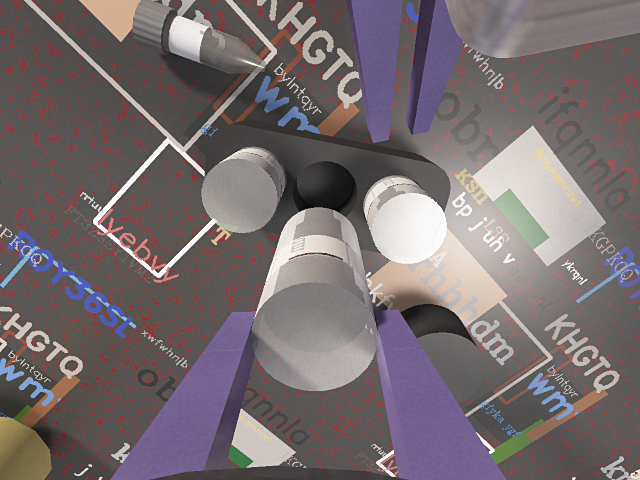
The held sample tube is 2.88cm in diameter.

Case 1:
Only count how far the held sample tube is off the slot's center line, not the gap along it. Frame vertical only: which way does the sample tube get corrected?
Toward the top
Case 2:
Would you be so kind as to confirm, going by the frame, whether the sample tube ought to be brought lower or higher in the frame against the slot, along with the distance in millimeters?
Higher, 9 mm
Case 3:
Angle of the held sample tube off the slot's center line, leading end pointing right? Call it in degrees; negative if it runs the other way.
0
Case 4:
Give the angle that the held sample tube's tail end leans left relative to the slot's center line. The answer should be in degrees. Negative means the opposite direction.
0
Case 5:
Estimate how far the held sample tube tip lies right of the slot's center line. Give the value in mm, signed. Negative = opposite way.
-2
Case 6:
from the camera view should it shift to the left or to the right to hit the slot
to the right
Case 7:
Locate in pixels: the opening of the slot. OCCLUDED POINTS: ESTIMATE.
[325, 193]
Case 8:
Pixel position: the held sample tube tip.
[318, 244]
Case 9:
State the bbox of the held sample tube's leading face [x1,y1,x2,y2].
[283, 210, 353, 276]
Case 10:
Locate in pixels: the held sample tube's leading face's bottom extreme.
[318, 276]
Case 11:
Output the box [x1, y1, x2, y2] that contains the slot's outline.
[292, 161, 357, 224]
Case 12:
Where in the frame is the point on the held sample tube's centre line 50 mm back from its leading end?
[315, 313]
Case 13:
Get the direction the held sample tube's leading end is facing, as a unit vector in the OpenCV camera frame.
[0.01, -0.34, 0.94]
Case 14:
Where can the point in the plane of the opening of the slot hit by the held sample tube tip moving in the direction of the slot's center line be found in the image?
[320, 212]
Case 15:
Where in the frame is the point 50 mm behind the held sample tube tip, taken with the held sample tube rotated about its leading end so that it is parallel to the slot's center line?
[316, 311]
